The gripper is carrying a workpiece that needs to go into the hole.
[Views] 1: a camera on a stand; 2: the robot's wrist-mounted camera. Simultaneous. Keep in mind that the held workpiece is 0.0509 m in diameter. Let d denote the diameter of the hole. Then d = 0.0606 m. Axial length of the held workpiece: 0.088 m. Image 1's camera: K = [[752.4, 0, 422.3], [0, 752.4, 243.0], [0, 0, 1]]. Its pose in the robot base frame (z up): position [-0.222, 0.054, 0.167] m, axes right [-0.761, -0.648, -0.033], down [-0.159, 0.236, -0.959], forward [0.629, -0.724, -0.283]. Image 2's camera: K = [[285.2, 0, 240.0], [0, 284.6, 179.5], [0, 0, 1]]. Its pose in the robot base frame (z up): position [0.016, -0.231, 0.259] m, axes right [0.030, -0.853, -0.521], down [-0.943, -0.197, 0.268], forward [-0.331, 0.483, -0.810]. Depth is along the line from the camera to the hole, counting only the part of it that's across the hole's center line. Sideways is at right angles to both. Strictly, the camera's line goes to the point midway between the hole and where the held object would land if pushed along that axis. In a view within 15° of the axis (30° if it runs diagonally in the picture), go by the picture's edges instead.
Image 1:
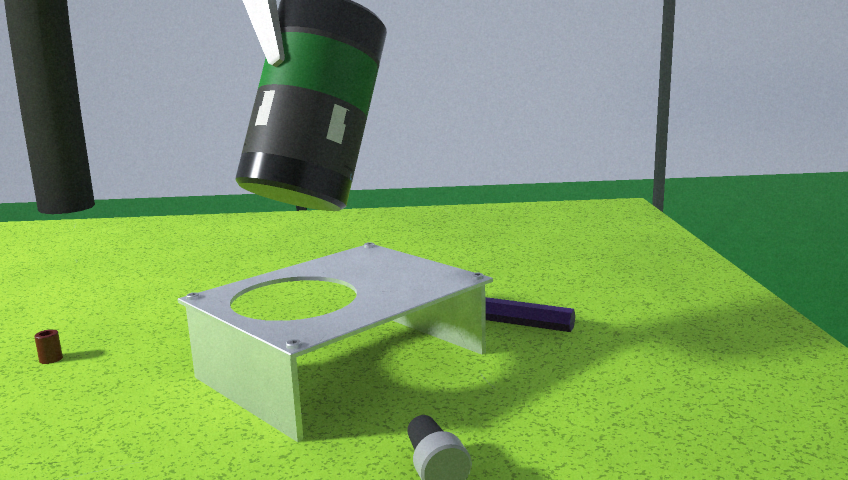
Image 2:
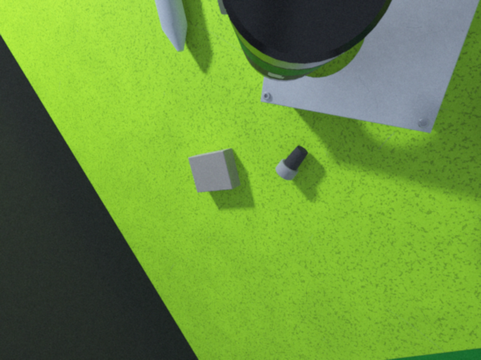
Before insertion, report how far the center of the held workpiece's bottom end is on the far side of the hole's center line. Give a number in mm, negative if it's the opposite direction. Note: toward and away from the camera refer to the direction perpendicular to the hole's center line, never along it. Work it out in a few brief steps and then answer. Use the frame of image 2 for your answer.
Image 2: leading end at [285, 34], hole at [320, 31]
Image 1: leading end at [290, 197], hole at [294, 296]
Let g be the gap along the axis, d the offset away from image 2's camera, and s the offset downward in image 2
s ≈ 9.3 mm
In image 2 it looks 16.7 mm out along the axis: 0.33 g + 0.94 d - 0.06 s = 16.7
In image 1 it looks 44.7 mm out along the axis: 0.94 g - 0.09 d - 0.33 s = 44.7
Solving: g = 50.9 mm, d = 0.5 mm
=> 0.5
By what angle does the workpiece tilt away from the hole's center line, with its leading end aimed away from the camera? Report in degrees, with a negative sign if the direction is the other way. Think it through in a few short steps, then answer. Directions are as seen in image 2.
Leading end at [285, 34]
50 mm back along its center line: [294, 6]
If it were straight, that would be at [239, 17]
The difference has a component of 41.9 px closer to the camera
At about 2.14 px/mm, that's 41.9 / 2.14 = 19.6 mm
Its rear end leans asin(19.6 / 50) = 23° that way, so its leading end points farther from the camera
=> 23
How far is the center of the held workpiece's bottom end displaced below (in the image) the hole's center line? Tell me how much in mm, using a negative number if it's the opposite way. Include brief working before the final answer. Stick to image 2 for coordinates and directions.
Leading end at [285, 34], hole at [320, 31]
Gap along the axis ≈ 50.8 mm
Pushed straight in, it lands at [313, 44]
Its miss has a component of 15.1 px down in the image
Scale that way ≈ 1.63 px/mm
Offset = 15.1 / 1.63 = 9.3 mm
=> 9.3
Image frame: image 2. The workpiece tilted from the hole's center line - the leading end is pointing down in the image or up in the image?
Down
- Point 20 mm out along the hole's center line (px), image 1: [290, 257]
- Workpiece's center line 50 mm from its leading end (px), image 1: [315, 92]
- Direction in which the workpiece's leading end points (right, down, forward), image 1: [-0.21, 0.97, -0.11]
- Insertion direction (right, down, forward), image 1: [0.03, 0.96, 0.28]
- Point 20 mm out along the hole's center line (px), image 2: [311, 26]
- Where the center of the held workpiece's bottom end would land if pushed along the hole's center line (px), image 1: [299, 302]
